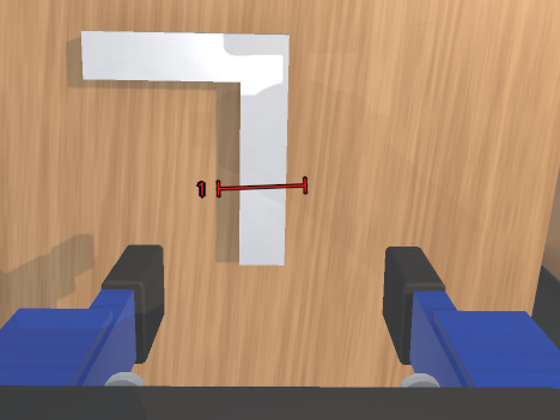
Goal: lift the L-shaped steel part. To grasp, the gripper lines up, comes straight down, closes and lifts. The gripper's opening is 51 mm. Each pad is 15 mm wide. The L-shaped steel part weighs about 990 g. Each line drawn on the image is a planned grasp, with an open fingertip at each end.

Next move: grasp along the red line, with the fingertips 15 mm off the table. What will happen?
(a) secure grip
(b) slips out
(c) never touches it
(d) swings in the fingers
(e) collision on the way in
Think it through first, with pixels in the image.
Open fingertips: (218, 188) and (305, 185)
Way in: clear.
The fingers overlap it by 6 mm from their tips.
Width at the pads: 27 mm
Once gripped, the pads press on it head-on.
Weight: about 990 g
Center of mass: (226, 112), 49 mm horizontally from the middle of where it's gripped
That's more twist than the pads can resist.
Answer: d
